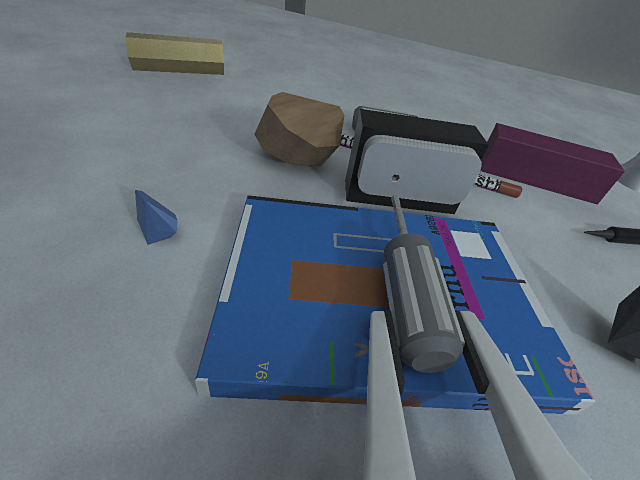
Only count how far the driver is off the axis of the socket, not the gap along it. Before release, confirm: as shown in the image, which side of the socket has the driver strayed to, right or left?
Left
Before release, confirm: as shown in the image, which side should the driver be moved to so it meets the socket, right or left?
Right
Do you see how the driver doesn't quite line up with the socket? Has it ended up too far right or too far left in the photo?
It's ended up too far left.
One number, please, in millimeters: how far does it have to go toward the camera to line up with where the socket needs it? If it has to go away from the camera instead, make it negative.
-2 mm
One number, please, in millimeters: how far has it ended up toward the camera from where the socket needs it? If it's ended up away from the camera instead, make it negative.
+2 mm
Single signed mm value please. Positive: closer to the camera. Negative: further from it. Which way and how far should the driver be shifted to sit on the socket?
-2
